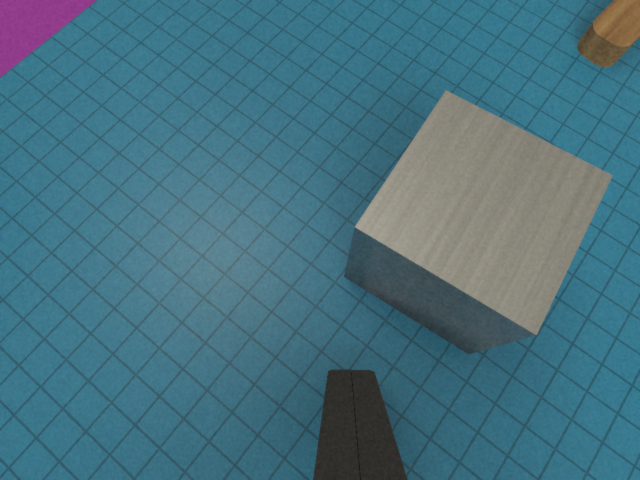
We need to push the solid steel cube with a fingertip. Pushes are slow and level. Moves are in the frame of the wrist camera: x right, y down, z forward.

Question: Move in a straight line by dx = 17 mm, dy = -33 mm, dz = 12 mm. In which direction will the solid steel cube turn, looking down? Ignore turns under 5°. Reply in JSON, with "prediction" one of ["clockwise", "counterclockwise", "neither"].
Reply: {"prediction": "clockwise"}

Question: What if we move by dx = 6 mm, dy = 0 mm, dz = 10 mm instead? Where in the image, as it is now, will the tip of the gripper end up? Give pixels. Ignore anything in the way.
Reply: (366, 367)

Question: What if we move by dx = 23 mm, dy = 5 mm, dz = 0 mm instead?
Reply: (423, 393)

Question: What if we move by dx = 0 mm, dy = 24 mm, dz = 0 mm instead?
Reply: (350, 455)

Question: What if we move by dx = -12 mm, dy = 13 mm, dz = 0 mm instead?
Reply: (311, 418)
